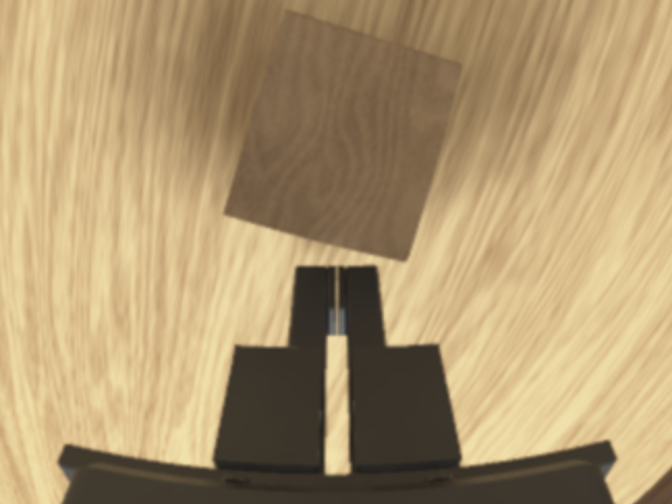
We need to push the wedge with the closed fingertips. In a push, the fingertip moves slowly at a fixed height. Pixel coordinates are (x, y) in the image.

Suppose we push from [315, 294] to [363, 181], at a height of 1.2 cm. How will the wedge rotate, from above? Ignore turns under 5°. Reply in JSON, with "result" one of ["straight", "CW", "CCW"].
{"result": "CCW"}
